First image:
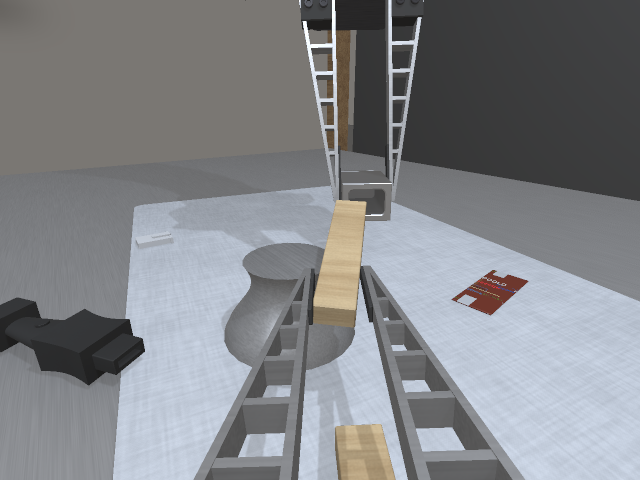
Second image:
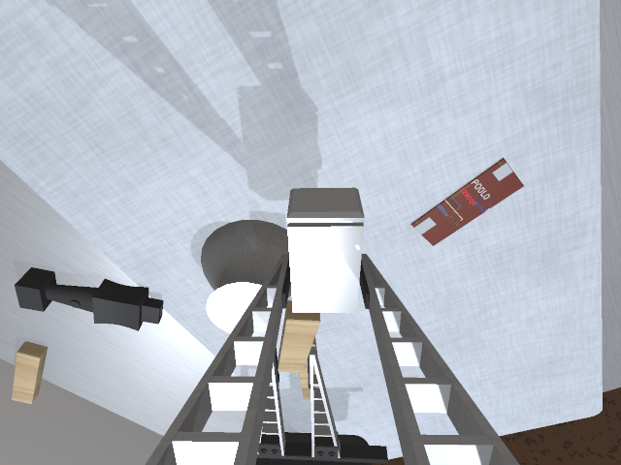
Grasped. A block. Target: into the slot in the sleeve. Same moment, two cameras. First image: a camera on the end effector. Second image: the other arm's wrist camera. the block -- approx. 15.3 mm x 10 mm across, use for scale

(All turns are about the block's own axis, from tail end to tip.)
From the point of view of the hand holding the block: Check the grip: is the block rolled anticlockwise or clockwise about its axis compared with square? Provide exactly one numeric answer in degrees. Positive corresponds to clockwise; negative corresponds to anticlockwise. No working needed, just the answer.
3

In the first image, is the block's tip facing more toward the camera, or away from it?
away

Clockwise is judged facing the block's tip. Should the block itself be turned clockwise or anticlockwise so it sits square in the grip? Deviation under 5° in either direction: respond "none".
none
